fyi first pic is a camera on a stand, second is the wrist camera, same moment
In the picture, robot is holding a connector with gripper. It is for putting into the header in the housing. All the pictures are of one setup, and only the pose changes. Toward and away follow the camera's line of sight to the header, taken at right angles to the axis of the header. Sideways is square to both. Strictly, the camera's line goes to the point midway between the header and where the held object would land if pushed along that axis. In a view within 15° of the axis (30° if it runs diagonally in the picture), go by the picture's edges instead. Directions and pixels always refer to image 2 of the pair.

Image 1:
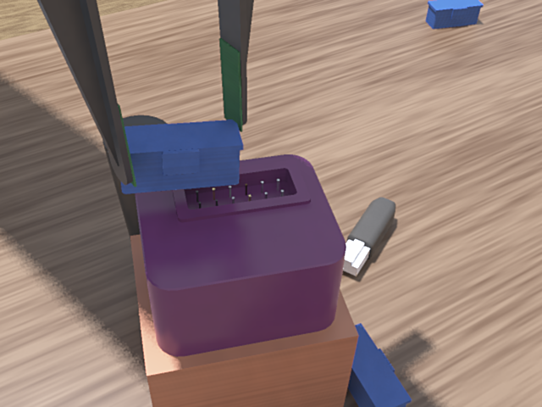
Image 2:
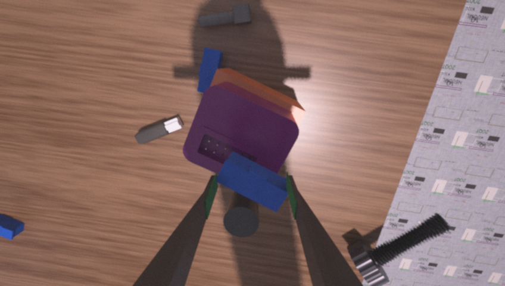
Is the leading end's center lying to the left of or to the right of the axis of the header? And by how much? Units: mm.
Right, 21 mm
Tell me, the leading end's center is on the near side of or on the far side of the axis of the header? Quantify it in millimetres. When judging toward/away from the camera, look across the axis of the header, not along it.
Far side, 3 mm

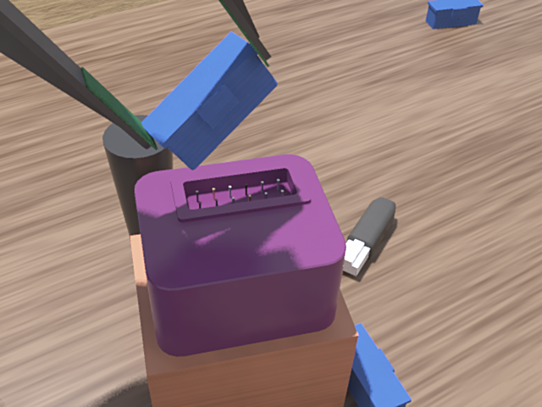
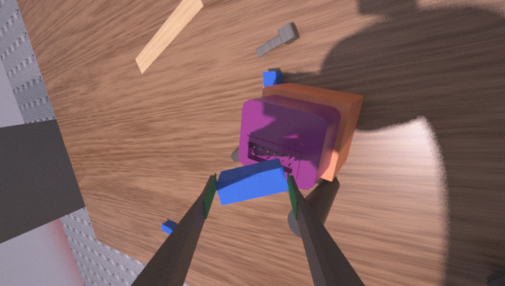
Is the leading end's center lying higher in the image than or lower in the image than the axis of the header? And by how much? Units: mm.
Lower, 4 mm
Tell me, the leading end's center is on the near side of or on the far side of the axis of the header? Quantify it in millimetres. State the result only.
Near side, 3 mm

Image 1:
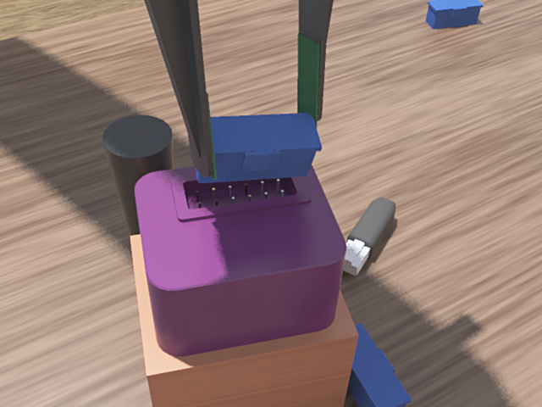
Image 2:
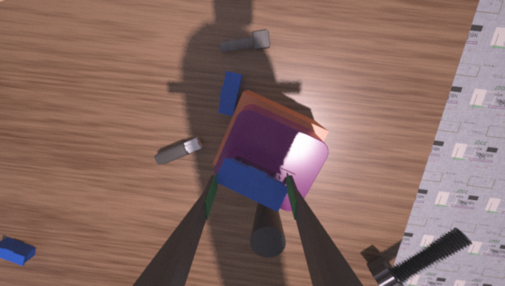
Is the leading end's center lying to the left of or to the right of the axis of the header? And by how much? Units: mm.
Left, 4 mm
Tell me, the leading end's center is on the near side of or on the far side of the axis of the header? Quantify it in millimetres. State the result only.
Near side, 1 mm

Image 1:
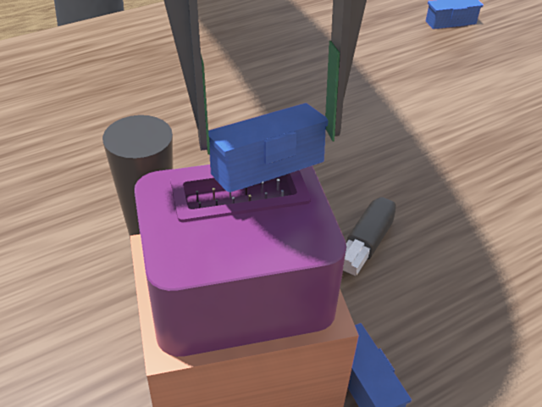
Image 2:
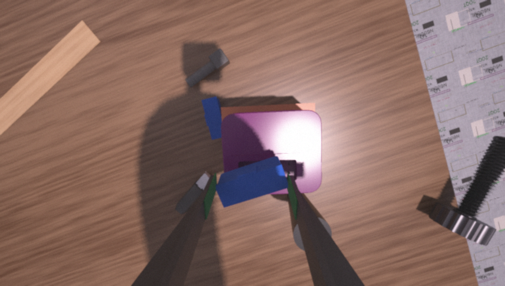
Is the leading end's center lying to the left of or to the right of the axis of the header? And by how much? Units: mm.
Left, 10 mm

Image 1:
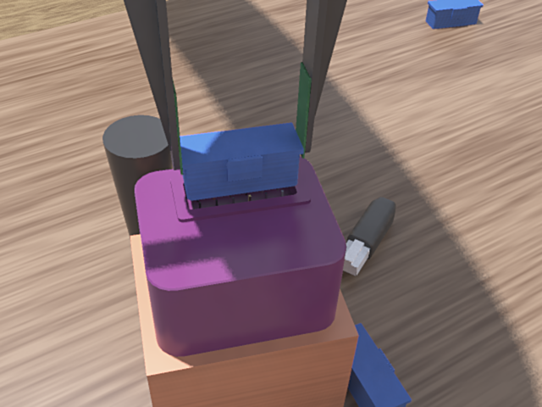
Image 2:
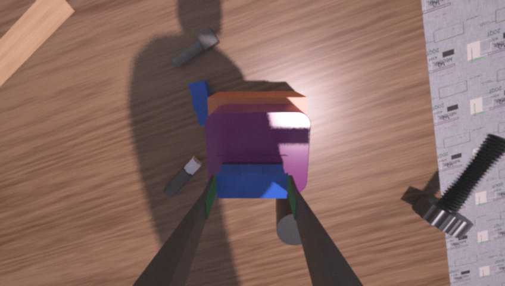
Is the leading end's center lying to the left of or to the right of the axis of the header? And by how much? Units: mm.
0 mm
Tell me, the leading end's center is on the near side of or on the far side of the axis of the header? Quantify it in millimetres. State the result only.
0 mm
